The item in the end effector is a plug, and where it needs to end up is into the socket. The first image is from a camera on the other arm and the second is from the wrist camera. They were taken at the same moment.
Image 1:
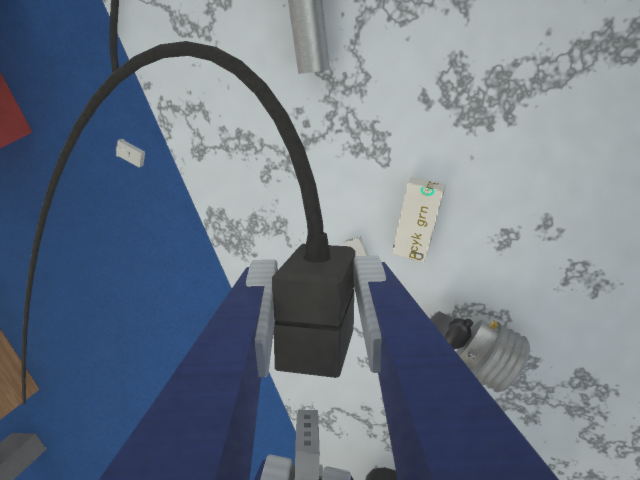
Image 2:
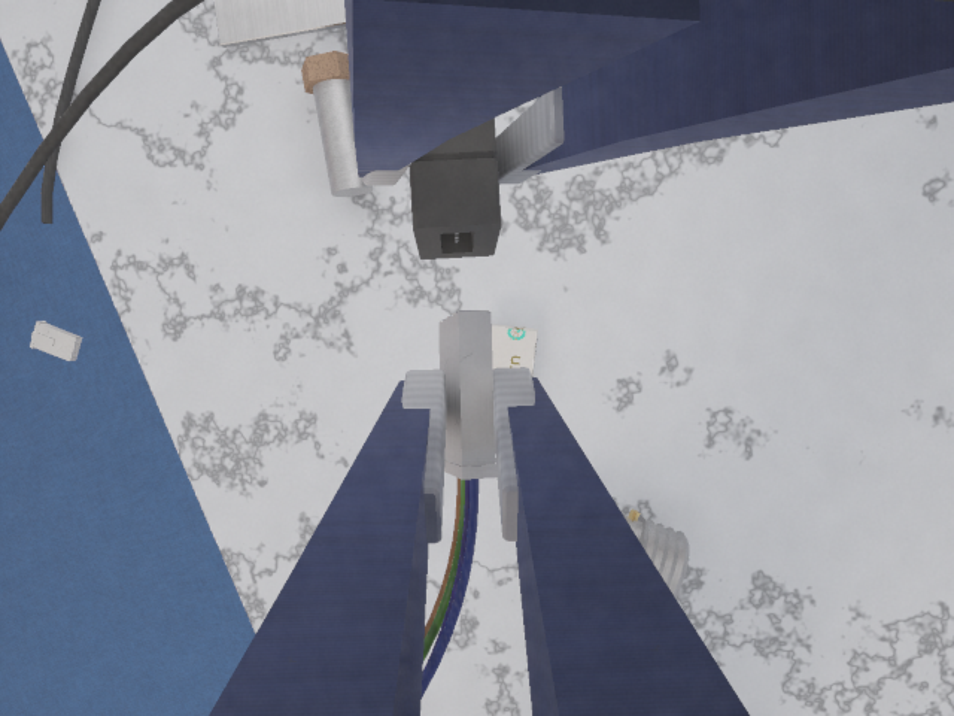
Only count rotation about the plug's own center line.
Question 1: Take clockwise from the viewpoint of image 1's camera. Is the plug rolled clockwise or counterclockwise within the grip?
counterclockwise
